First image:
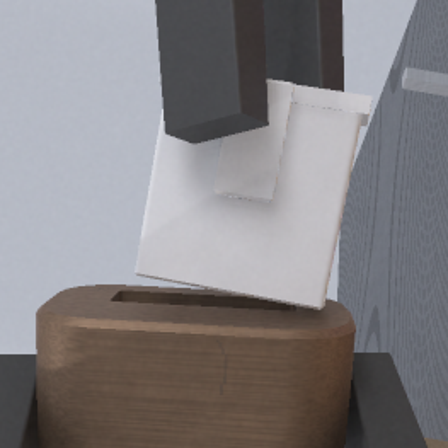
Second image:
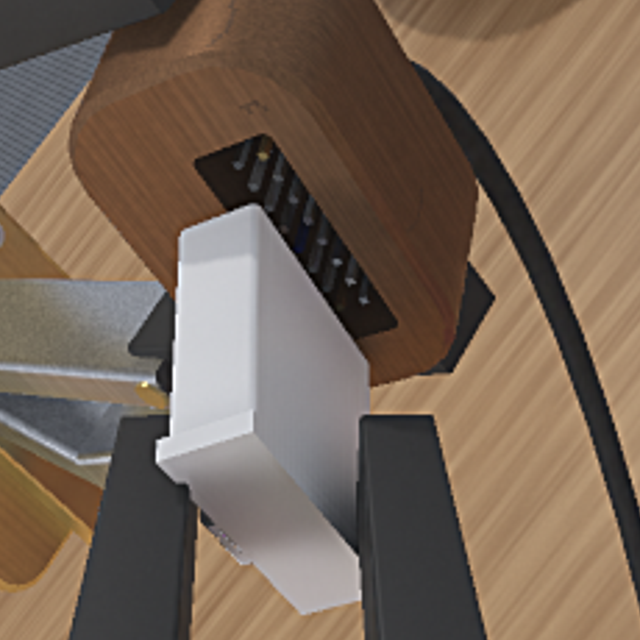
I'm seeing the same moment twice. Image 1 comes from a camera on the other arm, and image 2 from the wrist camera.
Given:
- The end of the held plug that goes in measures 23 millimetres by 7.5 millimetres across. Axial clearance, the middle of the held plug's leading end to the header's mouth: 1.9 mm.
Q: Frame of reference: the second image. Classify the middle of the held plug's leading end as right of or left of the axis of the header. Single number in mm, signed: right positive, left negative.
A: -0.5
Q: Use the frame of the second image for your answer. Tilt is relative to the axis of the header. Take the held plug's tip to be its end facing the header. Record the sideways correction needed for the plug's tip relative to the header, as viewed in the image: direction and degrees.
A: Right, 11.6°
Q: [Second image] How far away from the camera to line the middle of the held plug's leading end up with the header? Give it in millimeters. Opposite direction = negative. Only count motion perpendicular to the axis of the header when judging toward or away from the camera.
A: -5.0
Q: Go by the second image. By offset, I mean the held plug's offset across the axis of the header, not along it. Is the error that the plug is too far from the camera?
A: Yes
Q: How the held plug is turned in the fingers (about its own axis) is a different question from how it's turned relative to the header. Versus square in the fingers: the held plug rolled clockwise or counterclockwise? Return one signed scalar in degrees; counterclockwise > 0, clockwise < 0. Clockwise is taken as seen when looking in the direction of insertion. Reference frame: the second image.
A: 26.6
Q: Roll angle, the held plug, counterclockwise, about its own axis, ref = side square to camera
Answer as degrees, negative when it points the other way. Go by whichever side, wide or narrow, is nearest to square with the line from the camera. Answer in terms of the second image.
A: 26.5
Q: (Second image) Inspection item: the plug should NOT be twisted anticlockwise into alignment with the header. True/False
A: False
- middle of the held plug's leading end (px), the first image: (230, 292)
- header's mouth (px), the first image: (204, 300)
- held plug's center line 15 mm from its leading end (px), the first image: (253, 168)
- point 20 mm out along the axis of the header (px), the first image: (211, 137)
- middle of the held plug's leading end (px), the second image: (279, 300)
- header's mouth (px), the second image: (299, 247)
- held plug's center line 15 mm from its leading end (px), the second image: (279, 435)
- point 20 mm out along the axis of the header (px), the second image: (251, 422)
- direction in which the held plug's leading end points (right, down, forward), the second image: [0.01, -0.82, 0.58]
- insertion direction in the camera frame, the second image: [0.21, -0.78, 0.58]
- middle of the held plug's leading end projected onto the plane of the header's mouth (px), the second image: (283, 285)
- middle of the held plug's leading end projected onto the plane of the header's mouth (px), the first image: (229, 307)
